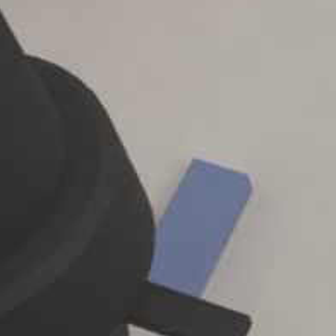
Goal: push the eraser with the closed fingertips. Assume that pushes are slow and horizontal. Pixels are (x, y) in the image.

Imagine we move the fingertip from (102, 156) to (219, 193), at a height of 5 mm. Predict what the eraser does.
It slides, and turns clockwise by about 30° (seen from above).
